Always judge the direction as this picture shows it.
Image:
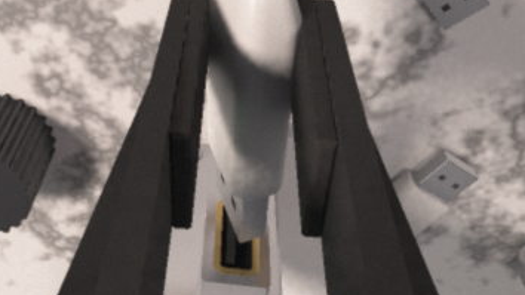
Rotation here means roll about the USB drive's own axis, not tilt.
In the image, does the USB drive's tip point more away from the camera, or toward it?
Away
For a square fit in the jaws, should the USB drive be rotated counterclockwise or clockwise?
Clockwise
